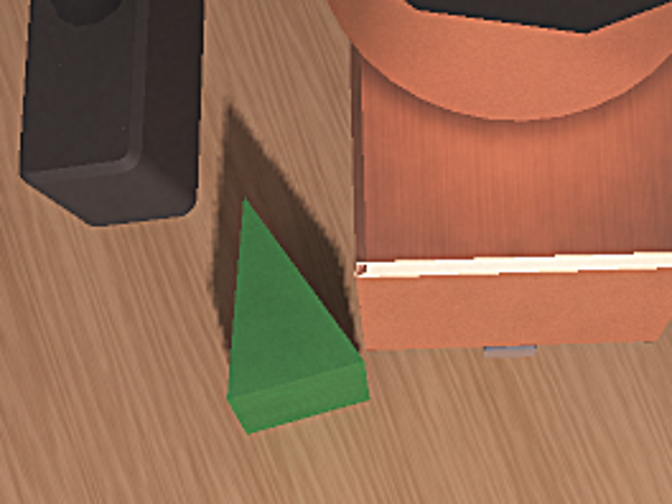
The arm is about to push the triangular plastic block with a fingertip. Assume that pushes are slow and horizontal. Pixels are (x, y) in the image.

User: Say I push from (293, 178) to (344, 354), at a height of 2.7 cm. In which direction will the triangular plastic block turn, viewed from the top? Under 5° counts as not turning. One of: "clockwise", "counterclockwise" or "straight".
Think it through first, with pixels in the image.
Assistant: In the image, it goes mostly down.
The center of mass is at (285, 340). Projected to the push's height, it's at (283, 334).
The push's line passes right of the center of mass.
Pushing down, right of the center of mass, turns it clockwise.
Answer: clockwise
